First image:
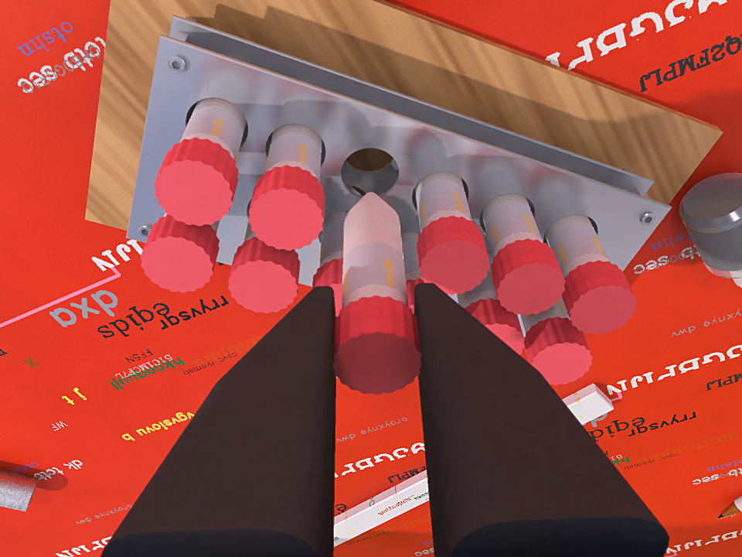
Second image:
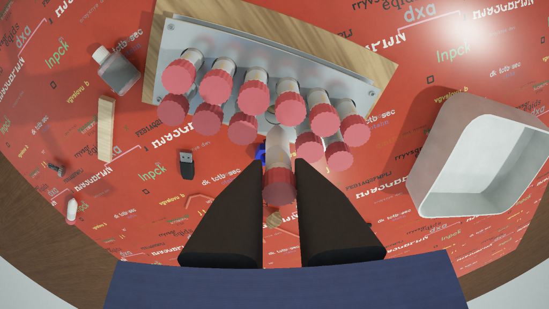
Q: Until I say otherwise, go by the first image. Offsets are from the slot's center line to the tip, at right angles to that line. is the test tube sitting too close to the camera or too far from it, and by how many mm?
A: too close to the camera, 1.0 mm
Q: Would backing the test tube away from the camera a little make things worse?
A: No
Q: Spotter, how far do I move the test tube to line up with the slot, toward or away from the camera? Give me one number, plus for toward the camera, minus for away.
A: -1.0 mm
